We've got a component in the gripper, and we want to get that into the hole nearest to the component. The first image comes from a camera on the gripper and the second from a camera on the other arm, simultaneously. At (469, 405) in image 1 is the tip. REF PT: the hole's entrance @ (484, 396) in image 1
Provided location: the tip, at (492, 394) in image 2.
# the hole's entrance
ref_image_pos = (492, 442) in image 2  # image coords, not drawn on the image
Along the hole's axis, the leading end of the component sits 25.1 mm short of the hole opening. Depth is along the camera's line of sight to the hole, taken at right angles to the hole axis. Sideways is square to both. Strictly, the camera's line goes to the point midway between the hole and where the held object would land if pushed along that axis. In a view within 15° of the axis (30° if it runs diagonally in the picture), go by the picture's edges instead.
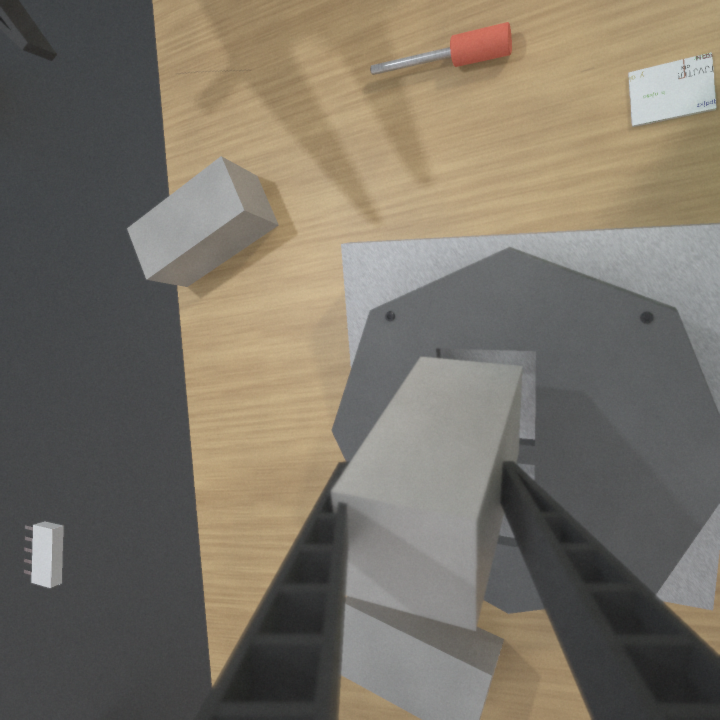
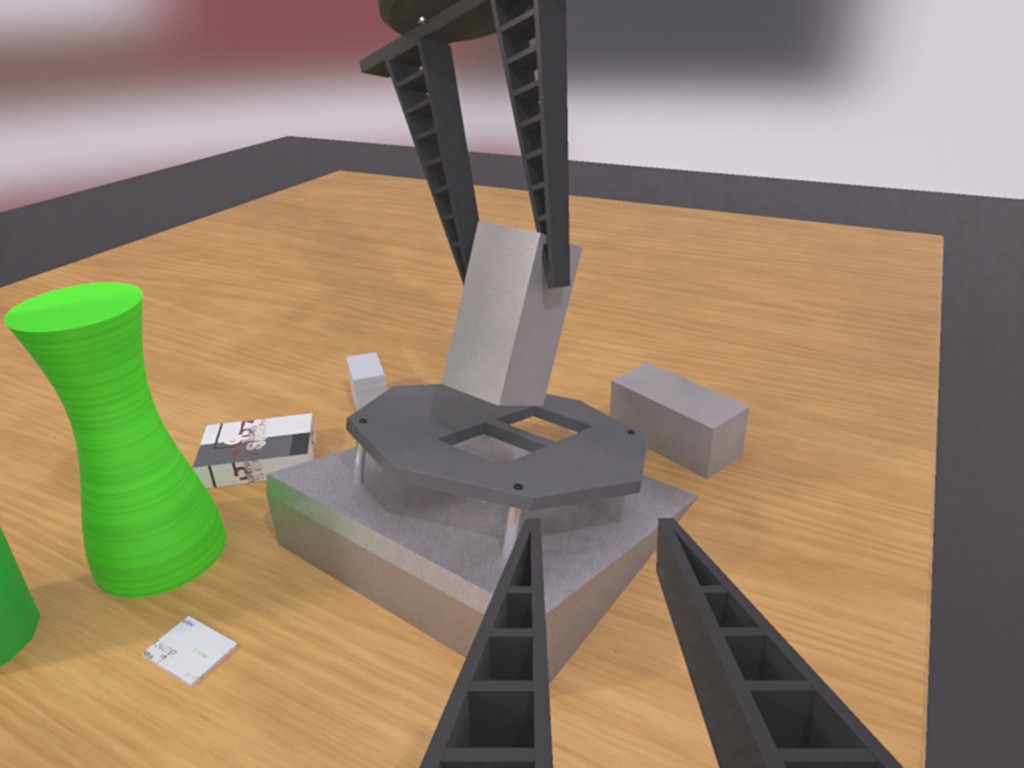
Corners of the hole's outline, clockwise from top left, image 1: (436, 348), (535, 351), (534, 446), (439, 437)
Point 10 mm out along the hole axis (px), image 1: (479, 405)
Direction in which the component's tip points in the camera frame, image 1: [0.37, -0.43, 0.82]
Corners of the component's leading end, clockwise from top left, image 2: (441, 383), (487, 385), (543, 405), (498, 405)
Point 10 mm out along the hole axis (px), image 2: (495, 422)
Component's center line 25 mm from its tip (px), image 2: (505, 342)
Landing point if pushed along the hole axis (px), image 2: (486, 445)
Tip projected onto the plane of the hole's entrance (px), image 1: (483, 383)
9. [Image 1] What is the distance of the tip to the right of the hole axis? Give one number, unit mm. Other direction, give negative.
-3.0
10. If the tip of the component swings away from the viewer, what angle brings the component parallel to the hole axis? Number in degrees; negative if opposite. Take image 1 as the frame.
9
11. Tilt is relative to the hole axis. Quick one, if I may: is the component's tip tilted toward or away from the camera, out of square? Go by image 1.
Toward
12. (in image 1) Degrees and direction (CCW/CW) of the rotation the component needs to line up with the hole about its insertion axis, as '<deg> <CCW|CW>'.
3 CCW
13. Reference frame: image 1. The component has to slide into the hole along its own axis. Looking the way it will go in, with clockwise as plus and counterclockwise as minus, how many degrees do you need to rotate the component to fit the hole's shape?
-3°
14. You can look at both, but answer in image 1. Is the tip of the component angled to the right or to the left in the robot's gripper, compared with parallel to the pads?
Right
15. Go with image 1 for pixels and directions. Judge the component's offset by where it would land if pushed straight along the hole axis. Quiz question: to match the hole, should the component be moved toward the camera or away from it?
Away from it
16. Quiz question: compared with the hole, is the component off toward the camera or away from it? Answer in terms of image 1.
Toward it
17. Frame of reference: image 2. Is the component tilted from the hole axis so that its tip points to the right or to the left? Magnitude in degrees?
Left, 6°
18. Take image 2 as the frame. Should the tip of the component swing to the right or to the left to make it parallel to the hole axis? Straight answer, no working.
Right
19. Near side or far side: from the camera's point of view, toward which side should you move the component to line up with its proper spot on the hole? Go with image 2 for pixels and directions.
Far side
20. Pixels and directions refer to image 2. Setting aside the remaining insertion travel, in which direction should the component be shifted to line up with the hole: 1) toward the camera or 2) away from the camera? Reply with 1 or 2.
2
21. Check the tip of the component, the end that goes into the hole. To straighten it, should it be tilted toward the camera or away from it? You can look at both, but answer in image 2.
Away from it
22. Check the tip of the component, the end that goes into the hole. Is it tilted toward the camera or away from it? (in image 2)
Toward the camera
